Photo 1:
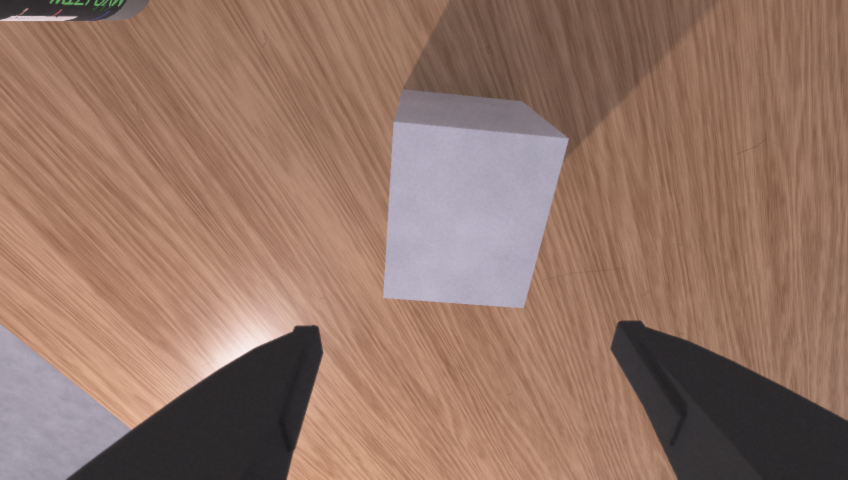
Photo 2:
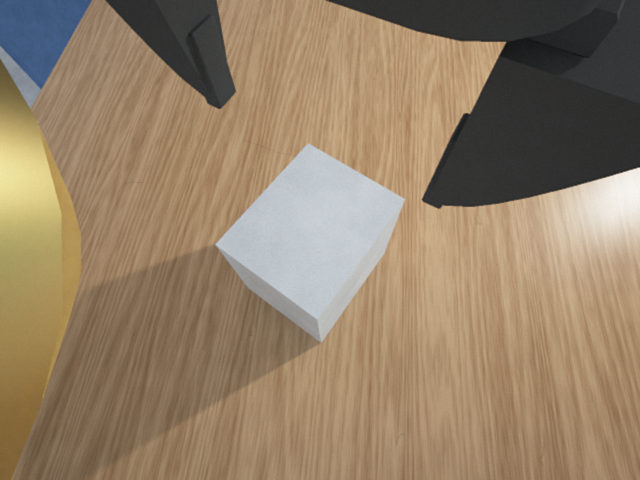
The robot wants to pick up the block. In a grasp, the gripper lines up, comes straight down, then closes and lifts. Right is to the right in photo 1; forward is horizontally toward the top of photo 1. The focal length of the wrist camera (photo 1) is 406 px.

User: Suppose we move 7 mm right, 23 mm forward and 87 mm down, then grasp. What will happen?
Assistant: It's held firmly, and lifts cleanly.

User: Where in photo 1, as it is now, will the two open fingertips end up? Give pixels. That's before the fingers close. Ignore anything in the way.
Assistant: [377, 147] and [552, 144]

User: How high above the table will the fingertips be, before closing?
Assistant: 40 mm
